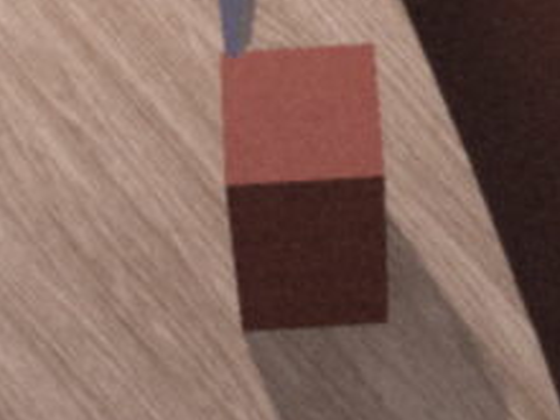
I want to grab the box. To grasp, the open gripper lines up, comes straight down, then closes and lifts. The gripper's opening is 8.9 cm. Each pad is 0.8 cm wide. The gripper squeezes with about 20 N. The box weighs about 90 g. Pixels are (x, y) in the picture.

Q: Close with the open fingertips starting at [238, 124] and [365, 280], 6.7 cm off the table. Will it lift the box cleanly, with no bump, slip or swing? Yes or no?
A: No
